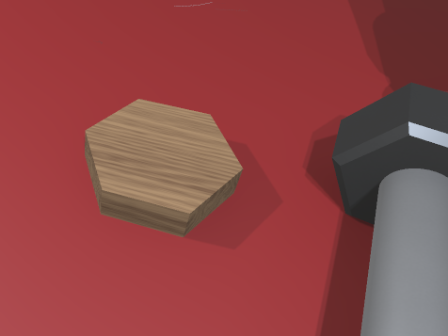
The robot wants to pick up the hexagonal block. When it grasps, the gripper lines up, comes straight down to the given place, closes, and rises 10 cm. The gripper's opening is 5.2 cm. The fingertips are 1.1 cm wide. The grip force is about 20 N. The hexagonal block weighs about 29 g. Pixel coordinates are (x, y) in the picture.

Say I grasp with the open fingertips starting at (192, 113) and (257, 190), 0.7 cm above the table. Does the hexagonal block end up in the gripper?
No
